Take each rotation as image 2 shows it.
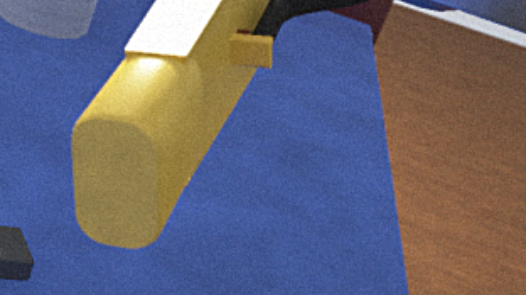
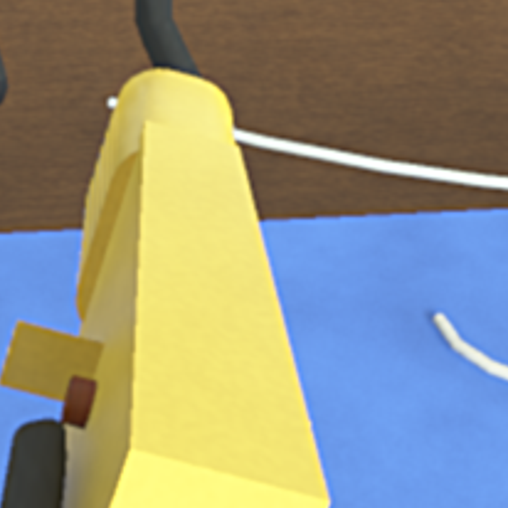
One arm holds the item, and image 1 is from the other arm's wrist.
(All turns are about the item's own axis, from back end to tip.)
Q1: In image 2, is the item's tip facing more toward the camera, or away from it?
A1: Away

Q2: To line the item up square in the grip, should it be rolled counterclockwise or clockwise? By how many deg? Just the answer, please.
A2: Counterclockwise, 17°
